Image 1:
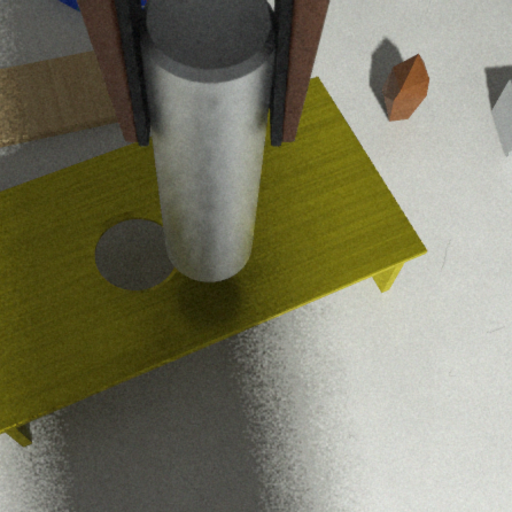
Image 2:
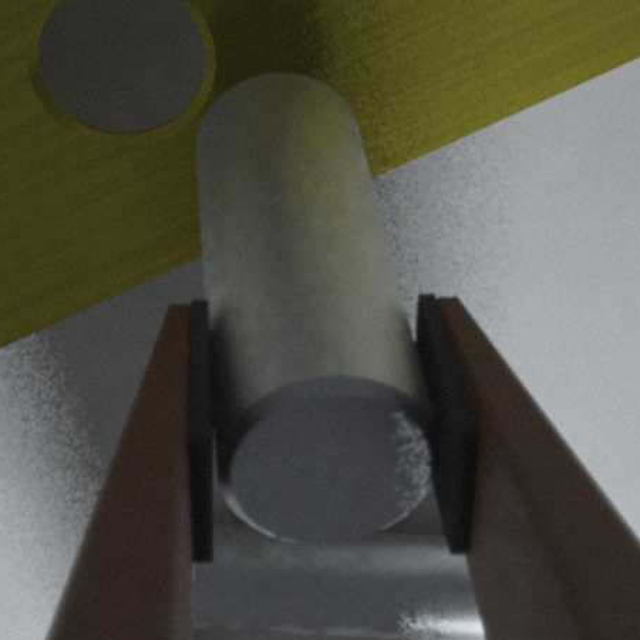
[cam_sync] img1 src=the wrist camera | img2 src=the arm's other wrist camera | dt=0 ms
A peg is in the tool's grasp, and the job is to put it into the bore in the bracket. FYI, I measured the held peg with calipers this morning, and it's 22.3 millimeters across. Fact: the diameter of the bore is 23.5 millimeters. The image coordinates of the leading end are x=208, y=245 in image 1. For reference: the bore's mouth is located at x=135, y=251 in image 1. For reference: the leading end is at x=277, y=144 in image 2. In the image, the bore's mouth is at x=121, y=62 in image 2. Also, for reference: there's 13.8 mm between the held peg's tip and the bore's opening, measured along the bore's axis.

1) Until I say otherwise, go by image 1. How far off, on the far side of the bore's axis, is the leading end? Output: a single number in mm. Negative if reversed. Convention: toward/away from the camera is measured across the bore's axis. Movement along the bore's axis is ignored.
-9.0
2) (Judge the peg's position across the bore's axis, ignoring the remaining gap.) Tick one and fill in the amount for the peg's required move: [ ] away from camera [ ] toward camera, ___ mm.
Away from camera, 9.0 mm
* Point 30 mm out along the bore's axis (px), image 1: x=121, y=183
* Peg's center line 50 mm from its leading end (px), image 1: x=208, y=98
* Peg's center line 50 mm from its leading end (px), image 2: x=313, y=371
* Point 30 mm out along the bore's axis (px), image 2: x=118, y=168
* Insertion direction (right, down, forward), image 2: [-0.07, -0.64, 0.77]
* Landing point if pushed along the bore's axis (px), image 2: x=270, y=98
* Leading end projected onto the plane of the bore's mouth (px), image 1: x=209, y=272
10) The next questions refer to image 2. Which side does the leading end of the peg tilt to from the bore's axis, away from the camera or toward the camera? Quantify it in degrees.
0°
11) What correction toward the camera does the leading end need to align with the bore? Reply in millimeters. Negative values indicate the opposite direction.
6.7
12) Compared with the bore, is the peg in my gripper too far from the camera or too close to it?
It's too far from the camera.
